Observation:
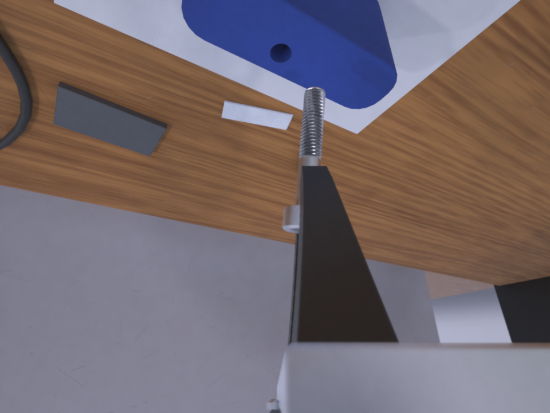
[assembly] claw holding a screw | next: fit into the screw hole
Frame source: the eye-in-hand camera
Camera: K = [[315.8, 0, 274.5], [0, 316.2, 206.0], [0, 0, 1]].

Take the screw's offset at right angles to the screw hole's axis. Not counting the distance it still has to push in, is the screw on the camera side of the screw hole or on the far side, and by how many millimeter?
On the camera side, 1 mm.
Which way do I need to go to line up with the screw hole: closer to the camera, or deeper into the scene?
Deeper into the scene.
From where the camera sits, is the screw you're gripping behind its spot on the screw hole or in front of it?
In front
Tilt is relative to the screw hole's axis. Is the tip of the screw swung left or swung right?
It's swung right.
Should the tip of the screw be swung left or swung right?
It should be swung left.
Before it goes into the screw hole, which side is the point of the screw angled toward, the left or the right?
It's angled toward the right.
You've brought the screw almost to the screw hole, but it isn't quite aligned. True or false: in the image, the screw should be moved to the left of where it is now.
True
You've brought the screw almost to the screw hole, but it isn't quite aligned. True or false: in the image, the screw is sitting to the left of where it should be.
False
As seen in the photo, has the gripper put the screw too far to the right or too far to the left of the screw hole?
It has put it too far to the right.
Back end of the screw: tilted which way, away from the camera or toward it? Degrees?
Away from the camera, 14°
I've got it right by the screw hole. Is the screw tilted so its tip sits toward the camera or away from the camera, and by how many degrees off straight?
Tip toward the camera, 14°
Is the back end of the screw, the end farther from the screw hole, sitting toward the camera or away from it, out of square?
Away from it
